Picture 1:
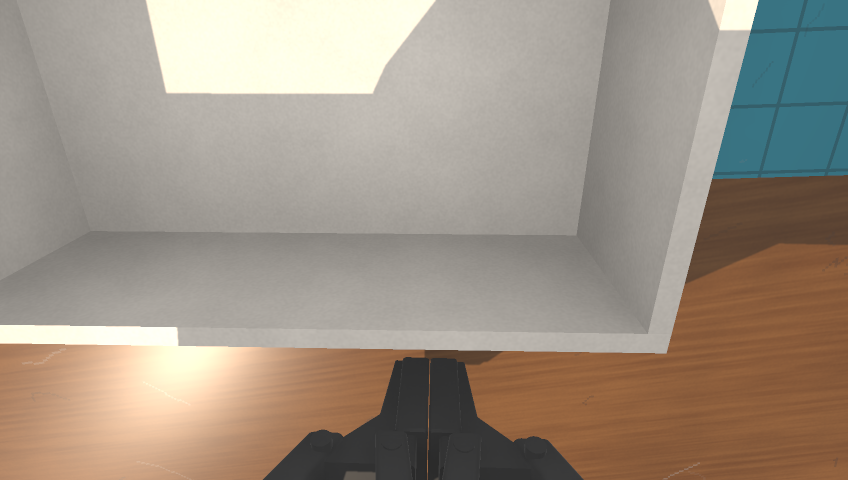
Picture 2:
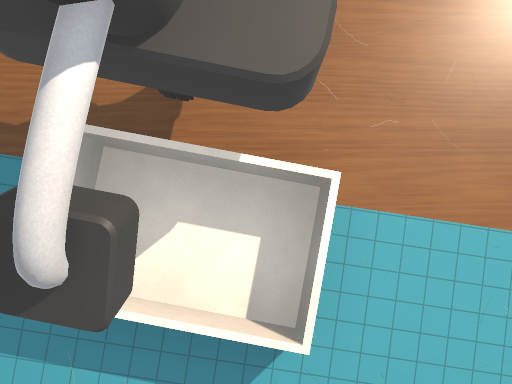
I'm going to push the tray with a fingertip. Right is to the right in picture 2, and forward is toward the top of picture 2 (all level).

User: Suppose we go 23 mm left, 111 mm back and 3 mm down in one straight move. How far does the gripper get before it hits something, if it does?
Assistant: About 27 mm
